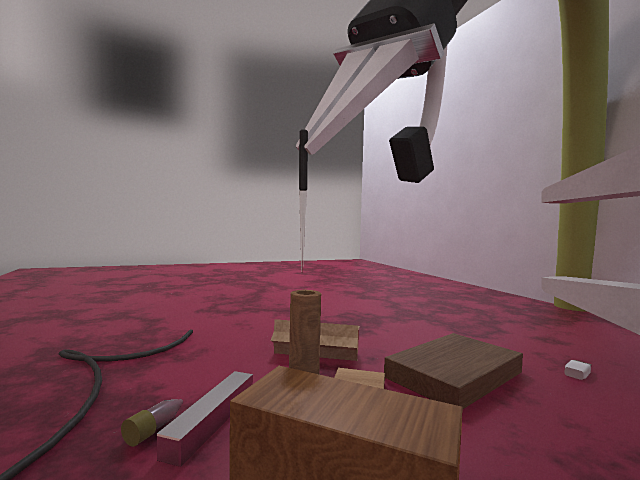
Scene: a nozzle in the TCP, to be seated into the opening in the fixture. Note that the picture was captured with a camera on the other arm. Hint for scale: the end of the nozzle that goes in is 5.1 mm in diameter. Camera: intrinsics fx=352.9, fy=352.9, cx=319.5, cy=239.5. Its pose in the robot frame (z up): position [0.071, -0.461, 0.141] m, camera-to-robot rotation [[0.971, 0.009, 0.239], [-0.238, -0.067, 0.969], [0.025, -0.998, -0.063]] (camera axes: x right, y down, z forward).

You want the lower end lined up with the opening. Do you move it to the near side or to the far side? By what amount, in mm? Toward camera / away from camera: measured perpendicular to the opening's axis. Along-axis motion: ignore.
Can't tell exactly from this view: somewhere between 10.0 mm to the near side and 3.0 mm to the far side. I'd look again from closer, or from another side.

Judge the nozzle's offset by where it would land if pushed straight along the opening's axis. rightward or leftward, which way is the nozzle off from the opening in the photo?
leftward

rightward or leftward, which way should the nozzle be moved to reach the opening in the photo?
rightward

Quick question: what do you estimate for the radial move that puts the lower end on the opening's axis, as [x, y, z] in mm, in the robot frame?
[2.6, -0.9, 0.0]

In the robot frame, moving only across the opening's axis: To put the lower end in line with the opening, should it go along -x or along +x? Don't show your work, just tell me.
+x

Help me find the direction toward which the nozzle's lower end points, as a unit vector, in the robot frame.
[0.01, -0.02, -1.00]
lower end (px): [302, 272]
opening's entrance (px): [305, 292]
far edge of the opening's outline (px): [305, 290]
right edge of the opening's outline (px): [315, 292]
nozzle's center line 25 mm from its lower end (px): [302, 233]
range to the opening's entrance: 22.9 cm
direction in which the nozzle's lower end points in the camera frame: [-0.01, 1.00, 0.05]
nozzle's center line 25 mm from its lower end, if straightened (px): [303, 233]
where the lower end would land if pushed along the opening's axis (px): [301, 292]
